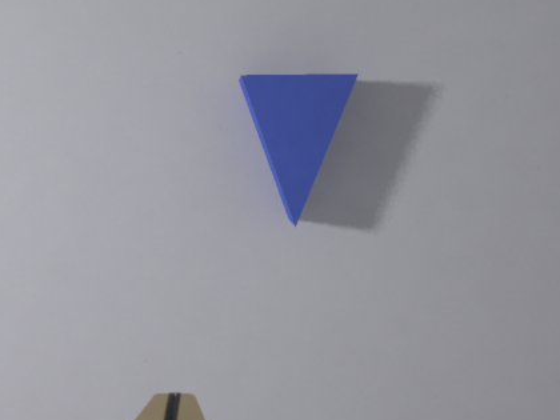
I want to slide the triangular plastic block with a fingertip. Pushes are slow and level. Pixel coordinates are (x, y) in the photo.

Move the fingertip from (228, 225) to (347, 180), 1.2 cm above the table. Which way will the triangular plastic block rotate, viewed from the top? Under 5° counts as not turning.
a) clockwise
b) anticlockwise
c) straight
b
